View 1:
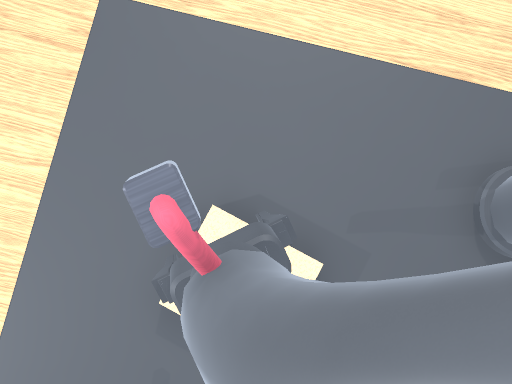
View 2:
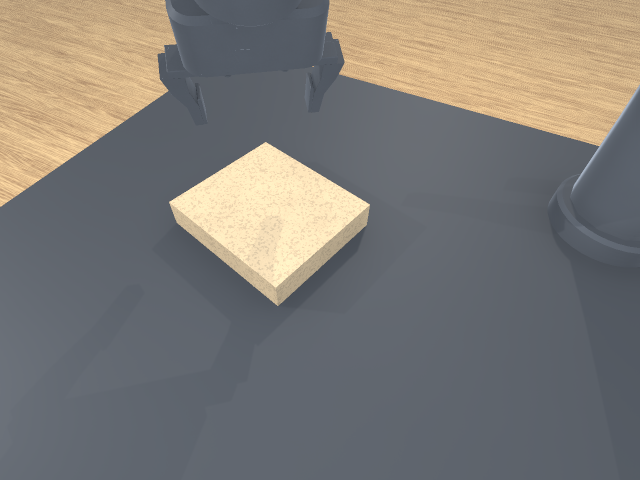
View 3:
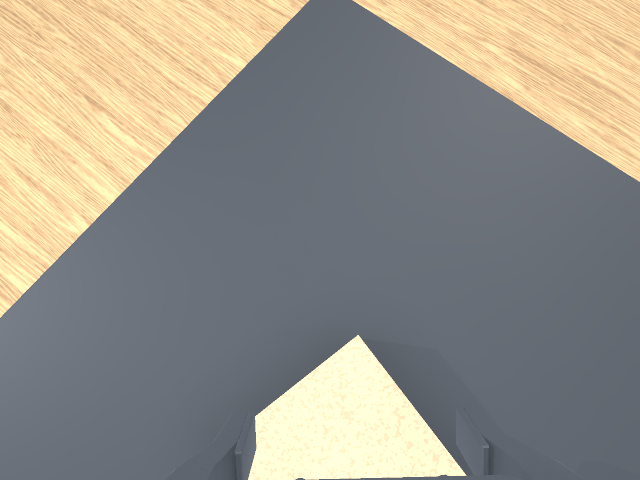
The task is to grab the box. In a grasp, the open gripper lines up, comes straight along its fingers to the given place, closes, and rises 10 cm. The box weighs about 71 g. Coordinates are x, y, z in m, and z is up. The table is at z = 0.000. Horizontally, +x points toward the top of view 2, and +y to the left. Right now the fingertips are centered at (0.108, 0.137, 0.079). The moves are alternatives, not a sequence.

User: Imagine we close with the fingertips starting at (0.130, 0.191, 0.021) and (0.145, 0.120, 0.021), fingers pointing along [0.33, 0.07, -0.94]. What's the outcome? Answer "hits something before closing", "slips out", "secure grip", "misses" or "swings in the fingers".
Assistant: slips out

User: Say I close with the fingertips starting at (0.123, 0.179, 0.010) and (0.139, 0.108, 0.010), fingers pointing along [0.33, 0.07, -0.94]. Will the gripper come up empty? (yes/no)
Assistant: yes
